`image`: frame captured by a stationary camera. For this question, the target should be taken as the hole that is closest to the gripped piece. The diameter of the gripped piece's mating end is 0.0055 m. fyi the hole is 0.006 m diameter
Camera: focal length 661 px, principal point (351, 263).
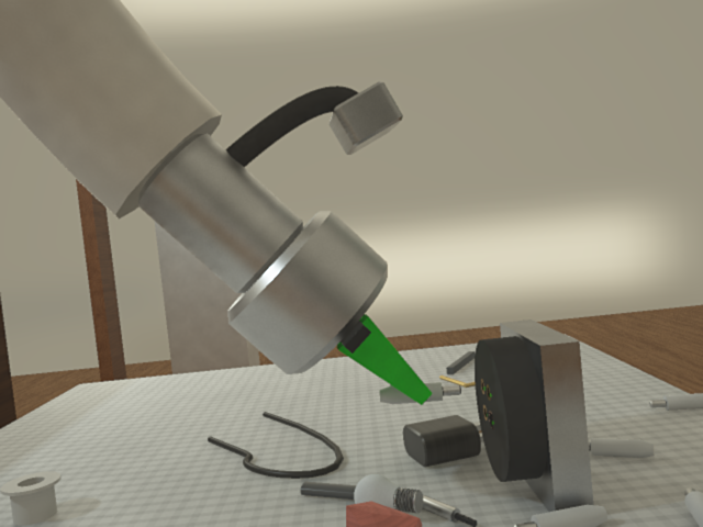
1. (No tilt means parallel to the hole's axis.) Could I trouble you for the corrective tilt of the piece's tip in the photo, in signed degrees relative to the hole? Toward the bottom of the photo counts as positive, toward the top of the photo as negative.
-2°
